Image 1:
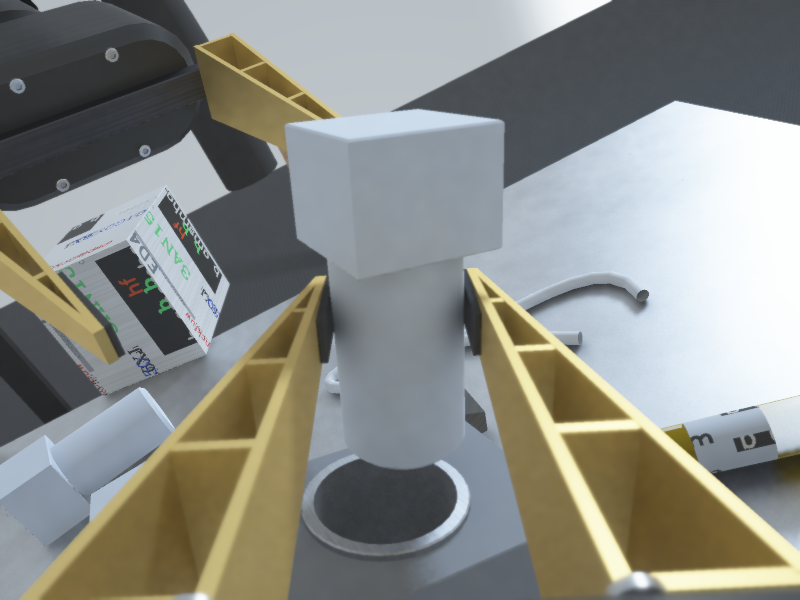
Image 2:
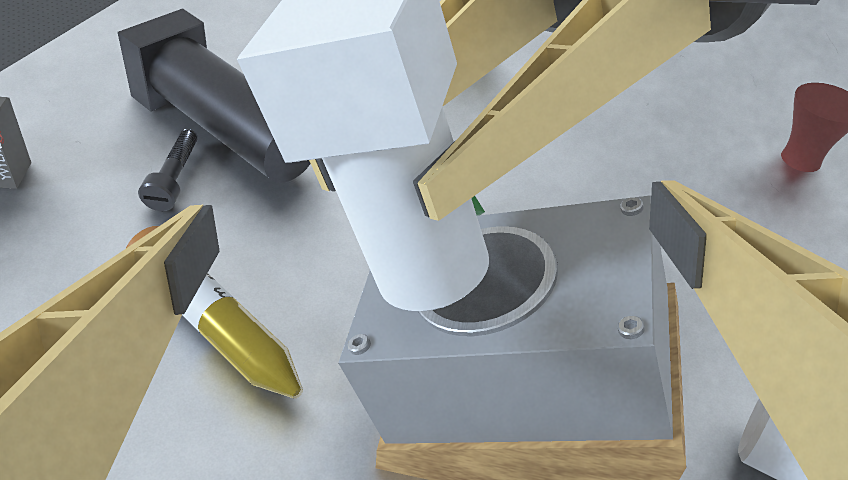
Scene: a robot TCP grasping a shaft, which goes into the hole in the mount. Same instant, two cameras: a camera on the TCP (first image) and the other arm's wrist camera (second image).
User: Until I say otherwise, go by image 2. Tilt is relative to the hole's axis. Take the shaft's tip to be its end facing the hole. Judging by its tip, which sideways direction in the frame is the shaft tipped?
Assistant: Left
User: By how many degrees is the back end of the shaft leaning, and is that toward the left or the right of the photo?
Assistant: 2°, toward the right.
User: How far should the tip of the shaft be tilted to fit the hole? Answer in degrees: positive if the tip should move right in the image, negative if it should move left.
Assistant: +2°
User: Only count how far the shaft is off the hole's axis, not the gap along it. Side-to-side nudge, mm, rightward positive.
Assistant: 12.6 mm
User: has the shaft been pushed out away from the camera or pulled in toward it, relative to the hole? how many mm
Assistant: pulled in toward the camera, 3.0 mm
